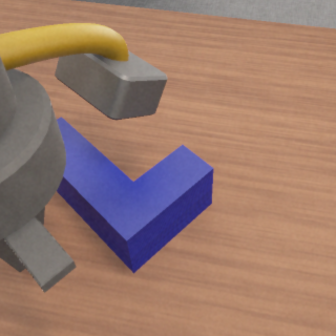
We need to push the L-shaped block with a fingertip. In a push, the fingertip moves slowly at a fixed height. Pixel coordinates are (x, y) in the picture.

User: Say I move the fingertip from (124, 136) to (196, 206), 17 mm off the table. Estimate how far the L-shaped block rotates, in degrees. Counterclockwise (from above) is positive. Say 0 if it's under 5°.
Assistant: -29
